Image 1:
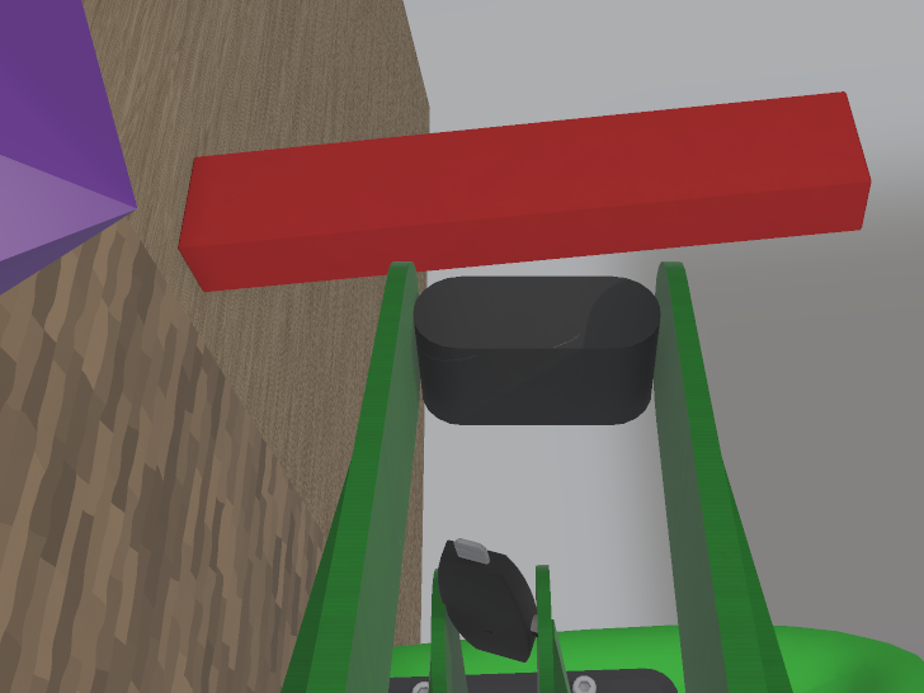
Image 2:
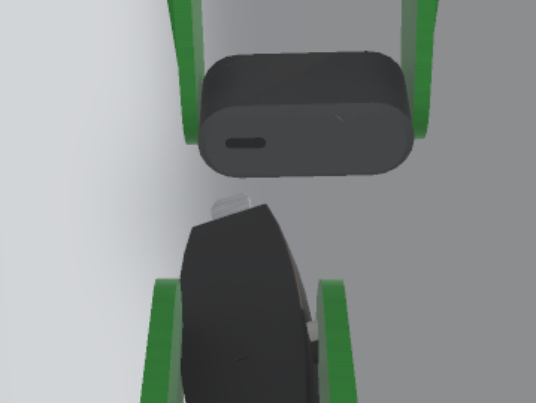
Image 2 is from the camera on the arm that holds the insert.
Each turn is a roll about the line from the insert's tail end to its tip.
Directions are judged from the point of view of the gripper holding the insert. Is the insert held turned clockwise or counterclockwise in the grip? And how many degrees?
counterclockwise, 19.3 deg

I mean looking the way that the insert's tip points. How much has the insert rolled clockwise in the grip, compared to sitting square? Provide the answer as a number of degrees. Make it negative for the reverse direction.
-19.3
